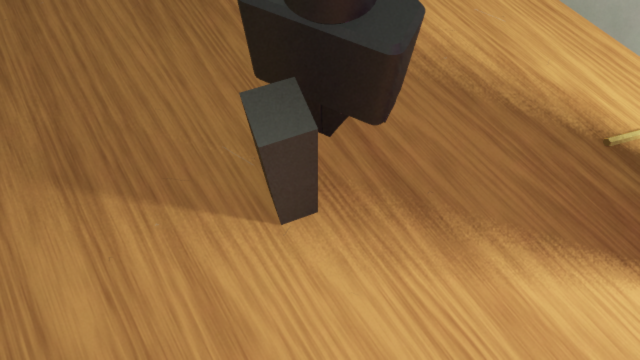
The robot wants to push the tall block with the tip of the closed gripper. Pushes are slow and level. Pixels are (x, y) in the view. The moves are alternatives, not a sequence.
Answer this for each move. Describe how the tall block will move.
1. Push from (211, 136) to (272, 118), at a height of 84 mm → It starts to tip over.
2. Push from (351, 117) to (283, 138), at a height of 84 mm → It starts to tip over.
